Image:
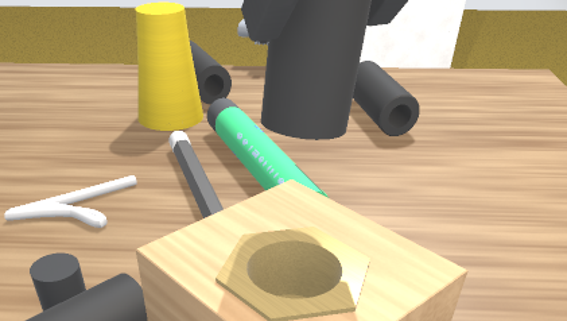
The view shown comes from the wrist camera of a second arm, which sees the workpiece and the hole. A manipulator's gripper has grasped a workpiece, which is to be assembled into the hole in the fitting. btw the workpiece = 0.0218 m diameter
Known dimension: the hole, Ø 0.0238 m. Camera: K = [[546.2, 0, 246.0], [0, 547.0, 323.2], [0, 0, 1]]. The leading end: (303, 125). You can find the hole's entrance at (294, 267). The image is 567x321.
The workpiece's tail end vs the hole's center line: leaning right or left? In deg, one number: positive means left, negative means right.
-5
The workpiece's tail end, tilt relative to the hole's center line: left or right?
right
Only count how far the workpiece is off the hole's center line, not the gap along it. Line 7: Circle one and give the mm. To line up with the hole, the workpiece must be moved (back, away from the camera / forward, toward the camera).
Forward, toward the camera, 26.6 mm
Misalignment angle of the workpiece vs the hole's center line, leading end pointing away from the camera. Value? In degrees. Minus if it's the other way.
-6
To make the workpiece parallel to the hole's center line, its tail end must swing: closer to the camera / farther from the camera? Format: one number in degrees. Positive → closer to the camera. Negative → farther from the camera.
6
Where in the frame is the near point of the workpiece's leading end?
(302, 138)
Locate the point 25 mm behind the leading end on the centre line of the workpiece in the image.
(319, 12)
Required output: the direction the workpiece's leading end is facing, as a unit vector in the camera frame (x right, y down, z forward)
[-0.09, 0.80, 0.60]
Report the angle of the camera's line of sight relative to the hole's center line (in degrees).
53°
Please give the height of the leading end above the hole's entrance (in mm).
25.0 mm
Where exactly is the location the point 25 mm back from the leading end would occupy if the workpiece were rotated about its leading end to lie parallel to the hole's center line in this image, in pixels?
(310, 14)
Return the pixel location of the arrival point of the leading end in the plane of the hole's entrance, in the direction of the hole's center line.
(297, 211)
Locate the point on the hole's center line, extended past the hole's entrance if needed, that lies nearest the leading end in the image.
(300, 175)
